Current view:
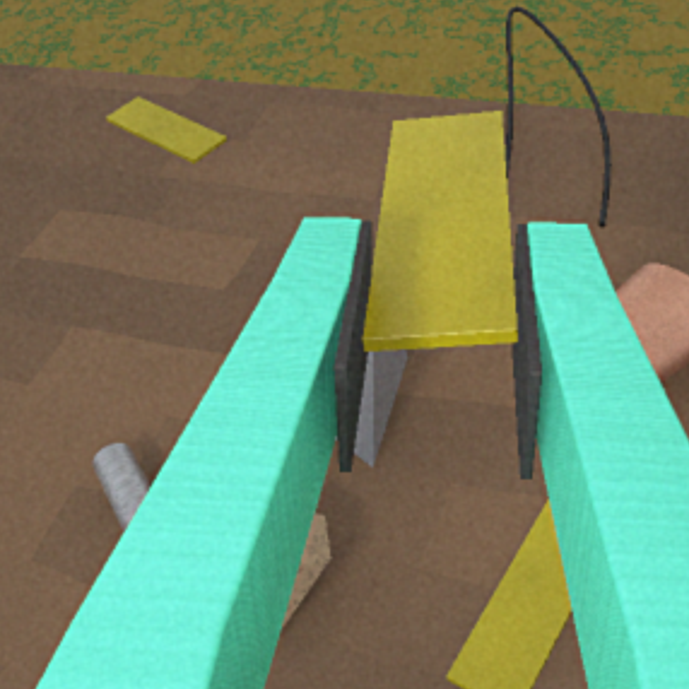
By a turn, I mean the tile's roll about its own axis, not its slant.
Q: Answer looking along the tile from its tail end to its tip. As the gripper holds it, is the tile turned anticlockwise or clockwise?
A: anticlockwise

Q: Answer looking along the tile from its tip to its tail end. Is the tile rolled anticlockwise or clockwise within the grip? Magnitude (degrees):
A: 7 degrees clockwise

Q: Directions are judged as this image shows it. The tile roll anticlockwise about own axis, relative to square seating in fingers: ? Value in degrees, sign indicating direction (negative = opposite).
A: 7
